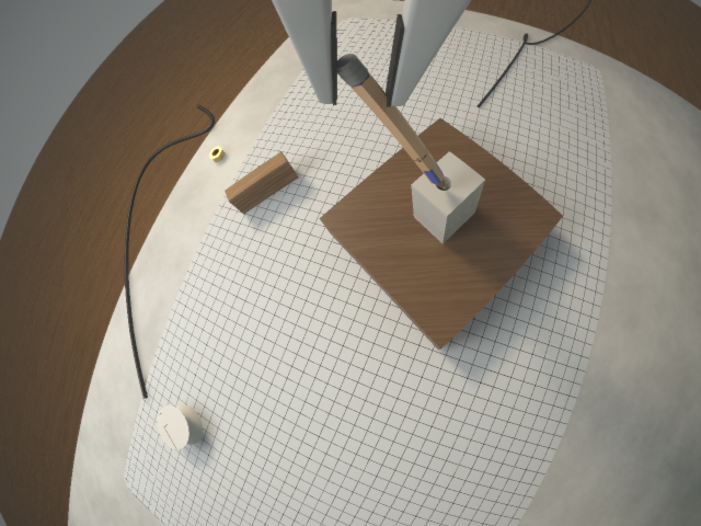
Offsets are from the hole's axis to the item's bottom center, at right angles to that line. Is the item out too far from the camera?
No
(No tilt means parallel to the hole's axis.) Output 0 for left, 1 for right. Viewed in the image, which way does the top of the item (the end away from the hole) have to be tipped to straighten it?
1
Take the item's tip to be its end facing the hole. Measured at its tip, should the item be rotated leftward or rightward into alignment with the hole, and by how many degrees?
Leftward, 22°
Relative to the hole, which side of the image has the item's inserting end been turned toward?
Right
